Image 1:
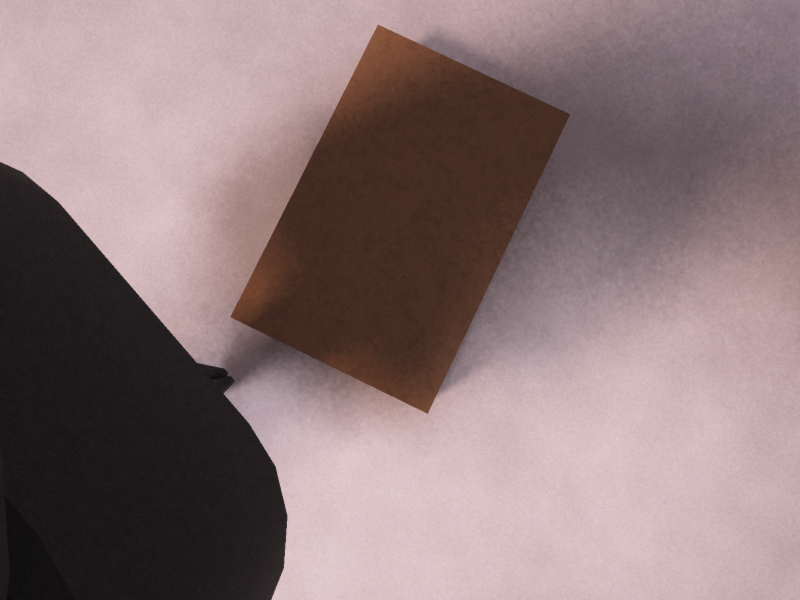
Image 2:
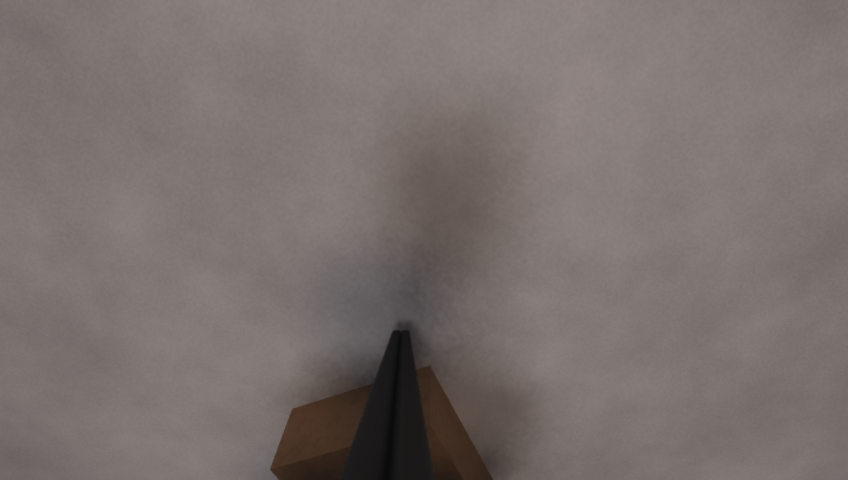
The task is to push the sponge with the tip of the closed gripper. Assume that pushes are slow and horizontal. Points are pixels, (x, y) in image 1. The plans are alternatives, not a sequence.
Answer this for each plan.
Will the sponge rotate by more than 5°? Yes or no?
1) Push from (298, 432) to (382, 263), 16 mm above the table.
No
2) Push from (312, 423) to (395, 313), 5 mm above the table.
Yes
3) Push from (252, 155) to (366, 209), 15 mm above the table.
No
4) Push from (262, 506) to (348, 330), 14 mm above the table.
No
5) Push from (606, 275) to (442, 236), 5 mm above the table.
No
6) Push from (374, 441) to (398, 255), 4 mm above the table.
No
